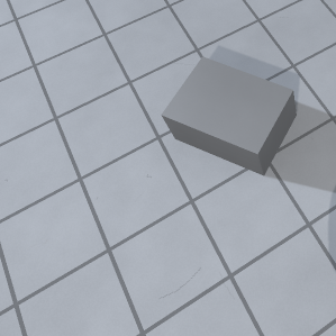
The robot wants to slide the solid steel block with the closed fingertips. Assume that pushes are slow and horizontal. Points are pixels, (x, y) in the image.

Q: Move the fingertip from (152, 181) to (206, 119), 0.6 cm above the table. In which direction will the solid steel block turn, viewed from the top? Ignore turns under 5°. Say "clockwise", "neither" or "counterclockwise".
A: clockwise
